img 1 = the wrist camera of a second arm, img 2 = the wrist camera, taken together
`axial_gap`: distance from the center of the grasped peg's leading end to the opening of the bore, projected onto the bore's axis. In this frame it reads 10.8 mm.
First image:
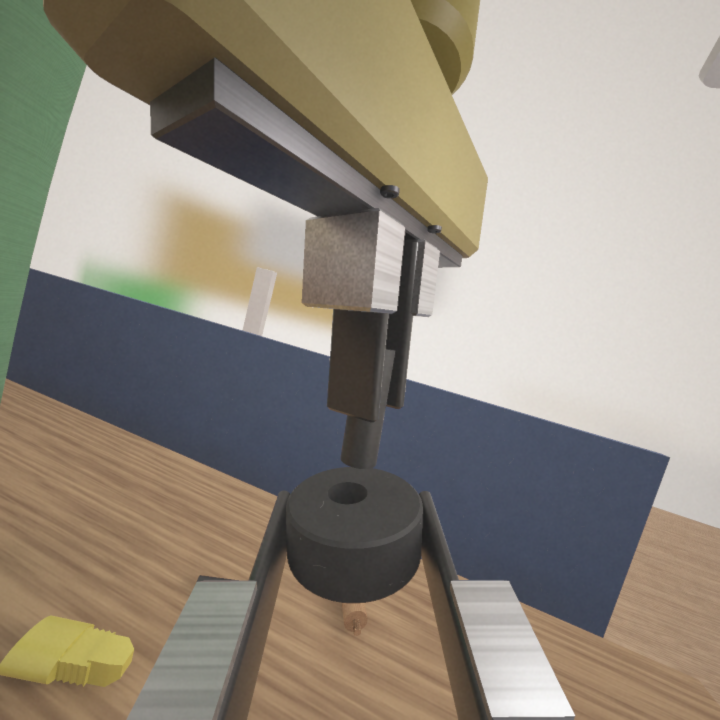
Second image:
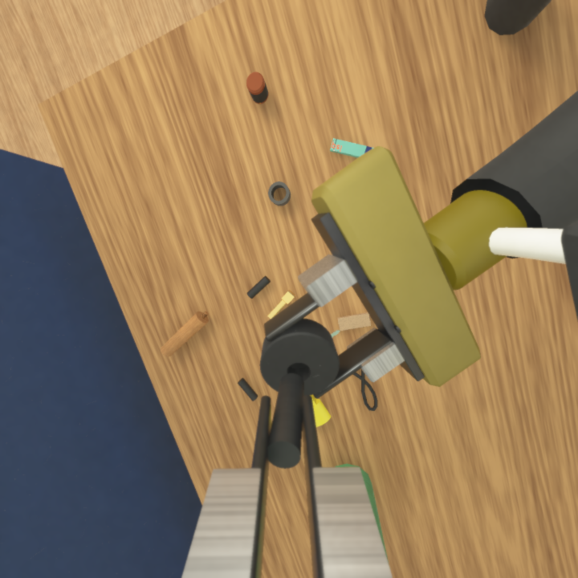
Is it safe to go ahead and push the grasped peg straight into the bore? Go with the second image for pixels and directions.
No. Swing the grasped peg's tail end 6° to the right and 6° further from the camera, pivoting on its leading end. Move the grasped peg 0.004 m to the right and 0.002 m further from the camera. Then guide it straight in.
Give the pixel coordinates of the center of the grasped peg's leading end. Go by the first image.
(358, 460)
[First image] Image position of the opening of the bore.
(347, 492)
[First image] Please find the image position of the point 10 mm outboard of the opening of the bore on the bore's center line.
(347, 465)
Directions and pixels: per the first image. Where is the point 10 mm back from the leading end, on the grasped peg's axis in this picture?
(362, 433)
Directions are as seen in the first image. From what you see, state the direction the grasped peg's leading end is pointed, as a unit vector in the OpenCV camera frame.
[-0.16, 0.98, 0.08]
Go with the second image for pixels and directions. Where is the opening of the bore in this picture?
(298, 372)
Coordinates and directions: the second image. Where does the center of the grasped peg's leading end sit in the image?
(292, 383)
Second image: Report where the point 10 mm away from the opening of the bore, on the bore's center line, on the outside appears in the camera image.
(299, 385)
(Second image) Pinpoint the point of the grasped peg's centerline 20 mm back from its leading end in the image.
(288, 412)
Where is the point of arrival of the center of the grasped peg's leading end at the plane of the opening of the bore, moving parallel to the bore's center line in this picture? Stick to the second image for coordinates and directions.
(291, 370)
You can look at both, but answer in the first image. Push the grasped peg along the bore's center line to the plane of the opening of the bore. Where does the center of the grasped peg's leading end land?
(358, 488)
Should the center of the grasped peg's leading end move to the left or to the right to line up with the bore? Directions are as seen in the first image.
left
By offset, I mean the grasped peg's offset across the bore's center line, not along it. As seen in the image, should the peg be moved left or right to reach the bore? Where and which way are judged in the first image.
Left
